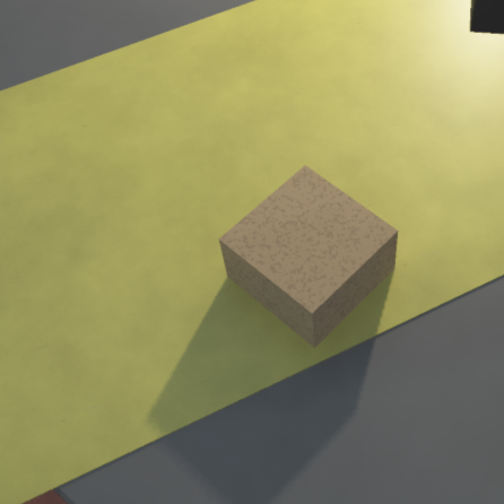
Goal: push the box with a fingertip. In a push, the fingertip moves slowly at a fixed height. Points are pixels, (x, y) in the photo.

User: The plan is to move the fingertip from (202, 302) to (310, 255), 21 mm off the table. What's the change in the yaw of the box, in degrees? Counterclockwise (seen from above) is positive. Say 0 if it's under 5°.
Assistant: 0
